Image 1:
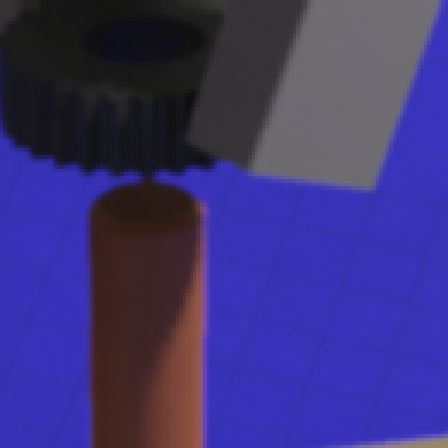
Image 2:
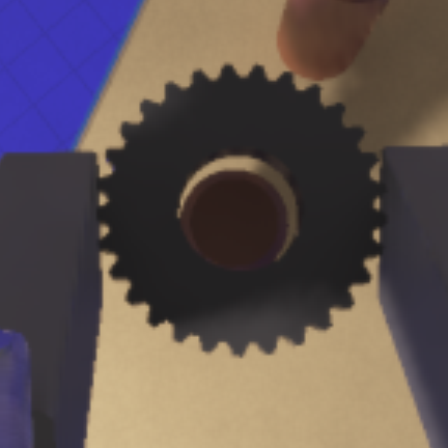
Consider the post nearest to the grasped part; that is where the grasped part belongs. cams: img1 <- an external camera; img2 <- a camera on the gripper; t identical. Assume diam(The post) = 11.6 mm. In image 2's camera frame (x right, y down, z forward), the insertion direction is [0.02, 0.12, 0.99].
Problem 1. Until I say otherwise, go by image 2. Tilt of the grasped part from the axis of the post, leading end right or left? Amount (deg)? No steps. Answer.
0°
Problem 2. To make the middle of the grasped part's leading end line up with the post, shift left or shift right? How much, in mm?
0 mm
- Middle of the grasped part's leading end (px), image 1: x=144, y=116
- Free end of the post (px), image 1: x=145, y=200
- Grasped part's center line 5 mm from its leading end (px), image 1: x=144, y=67
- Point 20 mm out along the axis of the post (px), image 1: x=145, y=5
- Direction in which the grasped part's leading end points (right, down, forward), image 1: [0.05, 0.81, 0.59]
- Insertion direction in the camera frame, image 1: [0.05, 0.80, 0.59]
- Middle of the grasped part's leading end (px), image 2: x=238, y=215
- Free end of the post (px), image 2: x=234, y=222
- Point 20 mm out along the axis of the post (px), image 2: x=241, y=206
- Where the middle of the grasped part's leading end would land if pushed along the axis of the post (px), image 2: x=235, y=221
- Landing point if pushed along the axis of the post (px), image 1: x=144, y=199
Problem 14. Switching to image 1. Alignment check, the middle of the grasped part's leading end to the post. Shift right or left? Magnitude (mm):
0 mm
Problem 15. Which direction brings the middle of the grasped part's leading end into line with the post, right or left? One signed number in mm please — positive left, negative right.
0
